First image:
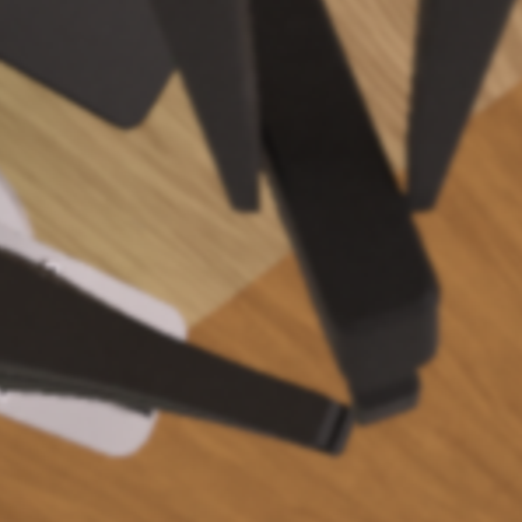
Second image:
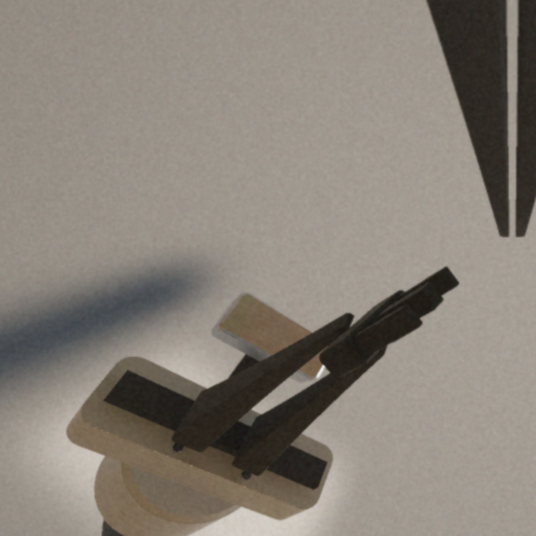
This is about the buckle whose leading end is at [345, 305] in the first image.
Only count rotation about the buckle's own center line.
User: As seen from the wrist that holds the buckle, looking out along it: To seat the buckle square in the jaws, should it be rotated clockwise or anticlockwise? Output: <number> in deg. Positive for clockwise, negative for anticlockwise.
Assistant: 19.7
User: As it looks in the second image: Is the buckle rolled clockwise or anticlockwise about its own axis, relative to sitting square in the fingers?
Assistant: Clockwise
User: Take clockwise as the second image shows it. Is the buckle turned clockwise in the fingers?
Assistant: Yes
